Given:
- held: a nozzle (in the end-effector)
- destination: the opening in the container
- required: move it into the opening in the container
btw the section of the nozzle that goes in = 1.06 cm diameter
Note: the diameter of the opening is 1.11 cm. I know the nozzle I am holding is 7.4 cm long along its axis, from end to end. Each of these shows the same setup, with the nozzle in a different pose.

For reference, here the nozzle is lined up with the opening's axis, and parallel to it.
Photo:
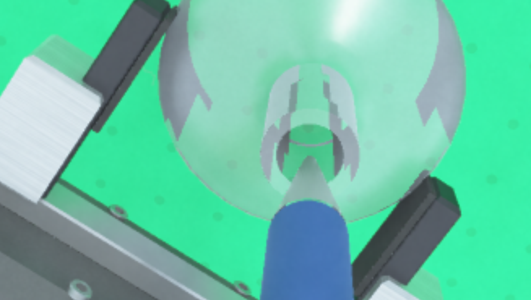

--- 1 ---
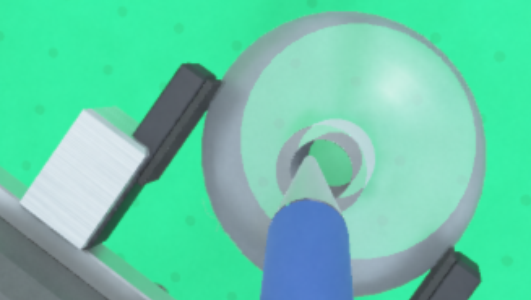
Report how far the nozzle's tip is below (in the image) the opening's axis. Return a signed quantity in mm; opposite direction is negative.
-2.9

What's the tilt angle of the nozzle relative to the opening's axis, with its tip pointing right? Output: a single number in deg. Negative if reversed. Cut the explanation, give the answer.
-6.0

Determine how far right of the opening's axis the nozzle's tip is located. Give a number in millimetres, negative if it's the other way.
0.0

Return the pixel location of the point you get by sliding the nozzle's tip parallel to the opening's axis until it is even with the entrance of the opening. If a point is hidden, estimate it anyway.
(321, 154)

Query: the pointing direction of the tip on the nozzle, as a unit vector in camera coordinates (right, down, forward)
[0.02, -0.25, 0.97]

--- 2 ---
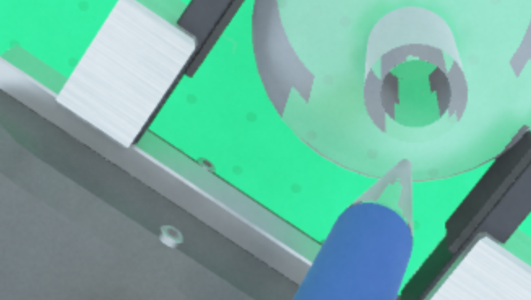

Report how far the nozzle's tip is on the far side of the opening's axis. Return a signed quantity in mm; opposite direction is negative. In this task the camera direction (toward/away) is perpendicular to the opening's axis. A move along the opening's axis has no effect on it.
11.2

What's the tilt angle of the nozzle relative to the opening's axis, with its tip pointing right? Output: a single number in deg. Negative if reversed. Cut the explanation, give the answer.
9.9

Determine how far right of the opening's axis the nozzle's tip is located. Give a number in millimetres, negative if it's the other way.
-2.5

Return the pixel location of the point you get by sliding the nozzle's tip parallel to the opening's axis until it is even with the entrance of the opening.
(404, 161)

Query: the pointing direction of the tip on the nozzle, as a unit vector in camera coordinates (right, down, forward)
[0.25, -0.24, 0.94]

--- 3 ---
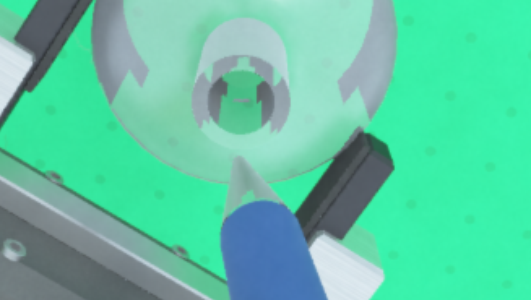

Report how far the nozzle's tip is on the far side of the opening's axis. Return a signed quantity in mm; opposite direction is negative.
7.8

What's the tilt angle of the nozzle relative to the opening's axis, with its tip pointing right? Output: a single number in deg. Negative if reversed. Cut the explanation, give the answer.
-7.0

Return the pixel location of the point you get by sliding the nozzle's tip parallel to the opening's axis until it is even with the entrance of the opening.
(240, 147)

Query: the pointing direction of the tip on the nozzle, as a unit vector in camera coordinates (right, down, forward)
[-0.16, -0.25, 0.95]

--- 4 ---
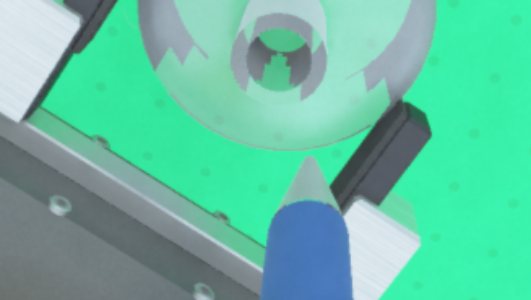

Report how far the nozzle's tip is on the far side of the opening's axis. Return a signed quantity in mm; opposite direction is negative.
13.3

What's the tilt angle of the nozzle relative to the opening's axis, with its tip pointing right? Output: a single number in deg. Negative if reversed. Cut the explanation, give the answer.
0.0

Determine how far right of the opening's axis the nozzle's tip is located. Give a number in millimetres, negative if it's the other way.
6.4

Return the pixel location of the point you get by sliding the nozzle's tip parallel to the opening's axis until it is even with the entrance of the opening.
(310, 137)

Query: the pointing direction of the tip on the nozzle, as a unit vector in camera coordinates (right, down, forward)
[0.02, -0.25, 0.97]

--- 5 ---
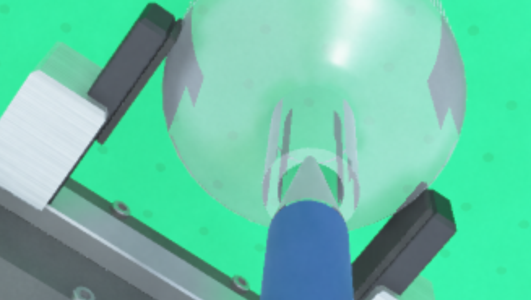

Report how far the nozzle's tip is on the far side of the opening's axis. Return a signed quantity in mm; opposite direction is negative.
-7.4

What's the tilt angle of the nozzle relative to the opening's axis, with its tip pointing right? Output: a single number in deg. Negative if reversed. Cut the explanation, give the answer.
-0.3

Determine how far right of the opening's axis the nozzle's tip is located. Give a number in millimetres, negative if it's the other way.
-0.3

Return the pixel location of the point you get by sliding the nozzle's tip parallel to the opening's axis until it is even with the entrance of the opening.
(310, 152)

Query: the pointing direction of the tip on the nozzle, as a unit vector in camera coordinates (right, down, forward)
[0.02, -0.25, 0.97]

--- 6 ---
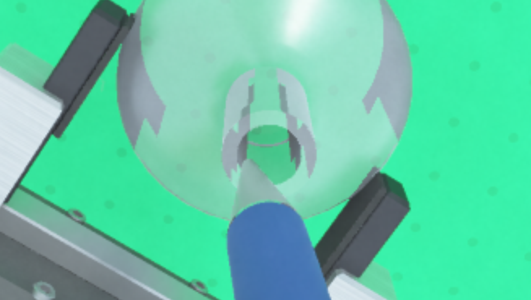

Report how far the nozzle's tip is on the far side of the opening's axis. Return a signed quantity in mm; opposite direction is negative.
-2.3

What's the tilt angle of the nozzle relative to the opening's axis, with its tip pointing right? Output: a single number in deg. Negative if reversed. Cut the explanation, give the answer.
-5.0

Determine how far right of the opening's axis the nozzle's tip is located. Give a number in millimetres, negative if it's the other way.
-3.4

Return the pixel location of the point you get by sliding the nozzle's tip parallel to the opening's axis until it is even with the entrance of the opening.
(248, 143)

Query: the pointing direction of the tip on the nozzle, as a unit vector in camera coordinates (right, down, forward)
[-0.14, -0.24, 0.96]
